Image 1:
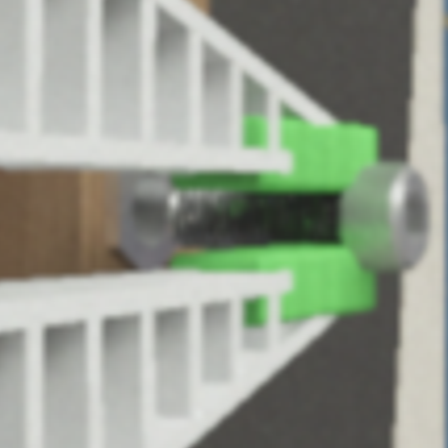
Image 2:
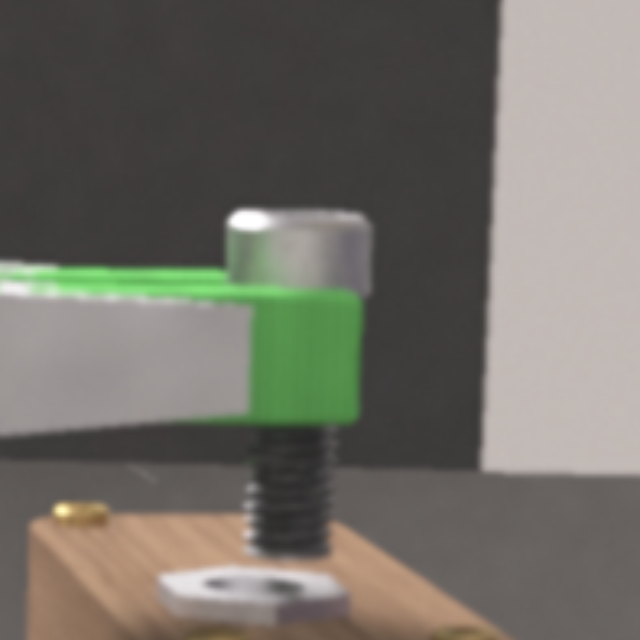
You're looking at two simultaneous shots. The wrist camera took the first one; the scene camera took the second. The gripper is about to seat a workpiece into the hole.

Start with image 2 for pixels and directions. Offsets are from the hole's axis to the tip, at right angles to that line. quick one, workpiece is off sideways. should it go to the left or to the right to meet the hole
to the left

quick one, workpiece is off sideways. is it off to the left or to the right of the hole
to the right

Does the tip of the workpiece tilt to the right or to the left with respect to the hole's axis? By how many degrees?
0°
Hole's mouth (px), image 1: (150, 208)
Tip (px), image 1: (182, 217)
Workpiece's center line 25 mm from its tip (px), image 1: (377, 218)
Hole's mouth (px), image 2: (253, 584)
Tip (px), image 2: (288, 555)
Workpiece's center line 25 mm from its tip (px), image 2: (298, 268)
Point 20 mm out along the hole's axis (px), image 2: (261, 357)
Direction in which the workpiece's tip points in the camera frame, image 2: [-0.03, 0.99, 0.13]
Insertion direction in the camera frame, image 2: [-0.03, 0.99, 0.13]
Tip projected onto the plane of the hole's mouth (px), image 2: (287, 586)
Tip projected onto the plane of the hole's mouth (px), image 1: (161, 217)
